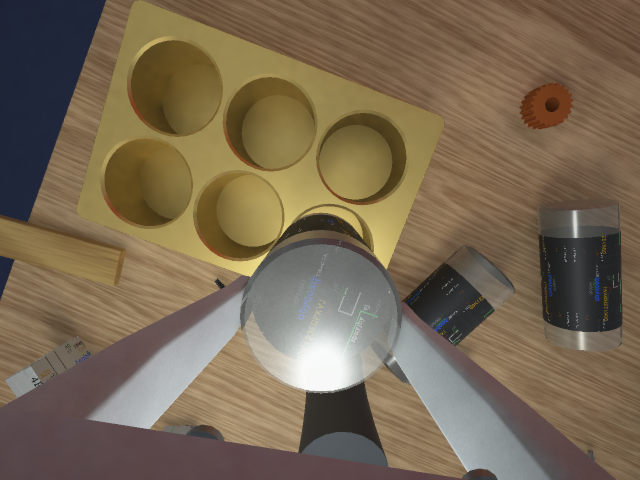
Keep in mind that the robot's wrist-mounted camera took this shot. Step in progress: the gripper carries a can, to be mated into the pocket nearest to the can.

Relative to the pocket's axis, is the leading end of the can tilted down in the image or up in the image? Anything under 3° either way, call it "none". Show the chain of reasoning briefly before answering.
Leading end at [320, 255]
50 mm back along its center line: [320, 272]
If it were straight, that would be at [320, 272]
The difference has a component of 0.0 px down in the image
At about 1.76 px/mm, that's 0.0 / 1.76 = 0.0 mm
Its rear end leans asin(0.0 / 50) = 0° that way
Final answer: none
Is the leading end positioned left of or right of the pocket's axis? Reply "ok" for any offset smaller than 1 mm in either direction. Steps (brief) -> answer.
Leading end at [320, 255], pocket at [328, 249]
Gap along the axis ≈ 27.2 mm
Pushed straight in, it lands at [320, 248]
Its miss has a component of 8.1 px left
Scale that way ≈ 1.32 px/mm
Offset = 8.1 / 1.32 = 6.1 mm
Final answer: left
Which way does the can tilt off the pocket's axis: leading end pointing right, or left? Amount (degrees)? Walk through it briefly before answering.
Leading end at [320, 255]
50 mm back along its center line: [320, 272]
If it were straight, that would be at [320, 272]
The difference has a component of 0.0 px right
At about 1.8 px/mm, that's 0.0 / 1.8 = 0.0 mm
Its rear end leans asin(0.0 / 50) = 0° that way
Final answer: 0°
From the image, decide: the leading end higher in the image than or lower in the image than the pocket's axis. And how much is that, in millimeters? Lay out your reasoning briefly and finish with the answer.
Leading end at [320, 255], pocket at [328, 249]
Gap along the axis ≈ 27.2 mm
Pushed straight in, it lands at [320, 248]
Its miss has a component of 0.3 px up in the image
Scale that way ≈ 1.3 px/mm
Offset = 0.3 / 1.3 = 0.2 mm
Final answer: higher, 0.2 mm
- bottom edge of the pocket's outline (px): [328, 290]
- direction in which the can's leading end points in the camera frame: [0.00, -0.15, 0.99]
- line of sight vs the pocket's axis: 10°
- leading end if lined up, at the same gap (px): [329, 255]
